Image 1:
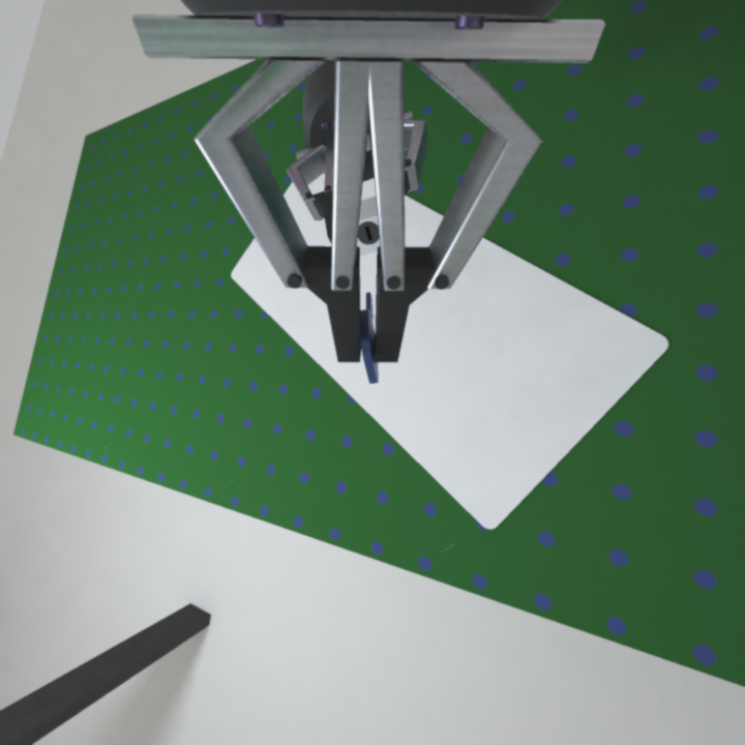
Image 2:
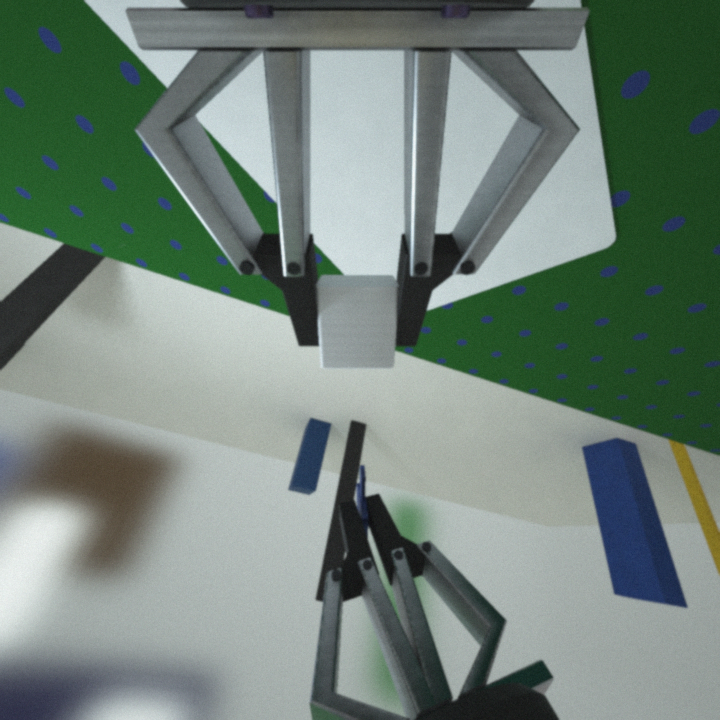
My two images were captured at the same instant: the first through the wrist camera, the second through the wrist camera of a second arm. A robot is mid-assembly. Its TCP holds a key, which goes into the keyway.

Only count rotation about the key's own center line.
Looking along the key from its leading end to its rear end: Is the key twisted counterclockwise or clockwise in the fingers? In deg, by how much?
clockwise, 10°
